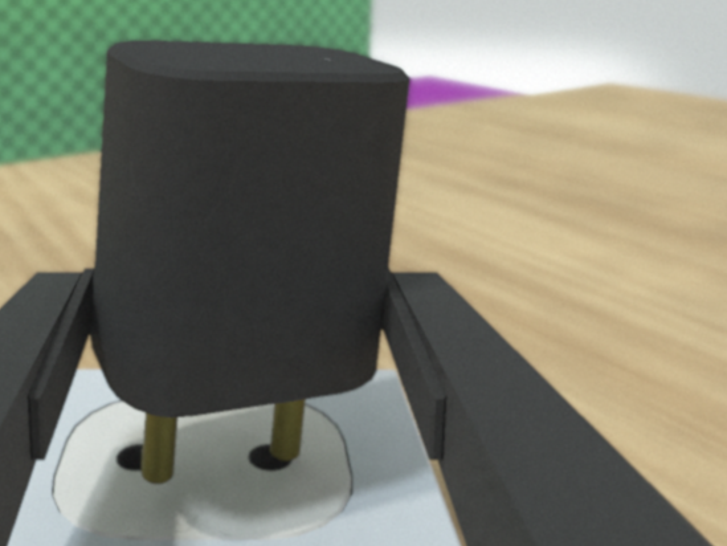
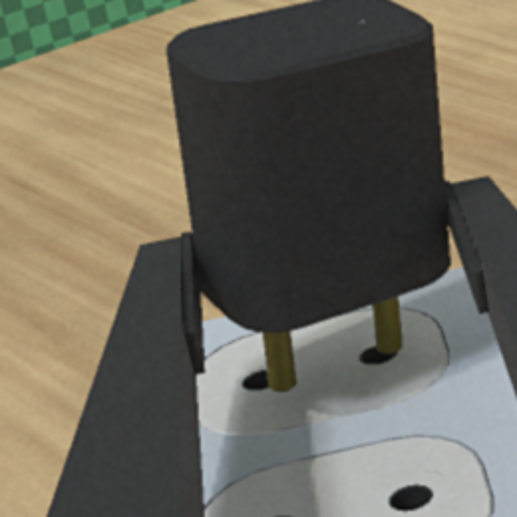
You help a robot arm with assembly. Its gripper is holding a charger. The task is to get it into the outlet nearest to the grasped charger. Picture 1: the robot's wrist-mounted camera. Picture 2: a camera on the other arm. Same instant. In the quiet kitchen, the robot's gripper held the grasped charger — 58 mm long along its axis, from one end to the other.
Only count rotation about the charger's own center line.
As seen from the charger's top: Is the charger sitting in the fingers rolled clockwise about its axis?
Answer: No
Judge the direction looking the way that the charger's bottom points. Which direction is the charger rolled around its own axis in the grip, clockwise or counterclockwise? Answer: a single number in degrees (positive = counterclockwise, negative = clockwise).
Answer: +22
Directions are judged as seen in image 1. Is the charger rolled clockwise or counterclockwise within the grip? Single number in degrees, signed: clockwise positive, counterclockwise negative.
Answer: -22
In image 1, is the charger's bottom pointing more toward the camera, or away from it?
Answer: Away
